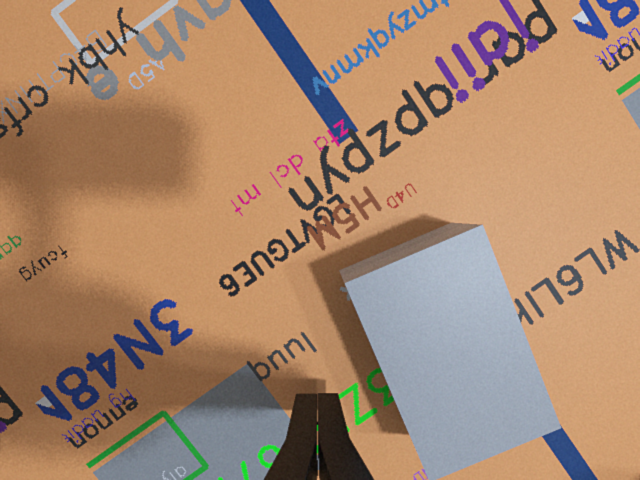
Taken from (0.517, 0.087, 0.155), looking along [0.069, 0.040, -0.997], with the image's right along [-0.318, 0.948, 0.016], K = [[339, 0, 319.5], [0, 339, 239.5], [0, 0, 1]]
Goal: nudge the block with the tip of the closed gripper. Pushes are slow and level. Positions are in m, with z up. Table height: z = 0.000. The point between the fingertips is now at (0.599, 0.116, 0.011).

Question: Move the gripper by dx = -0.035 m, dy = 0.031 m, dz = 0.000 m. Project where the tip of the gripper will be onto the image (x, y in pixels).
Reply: (408, 357)

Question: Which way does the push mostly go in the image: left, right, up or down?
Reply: right

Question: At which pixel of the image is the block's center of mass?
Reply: (441, 342)

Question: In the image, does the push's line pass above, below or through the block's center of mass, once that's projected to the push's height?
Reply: Through it

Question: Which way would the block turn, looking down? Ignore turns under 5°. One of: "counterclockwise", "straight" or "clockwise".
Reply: straight
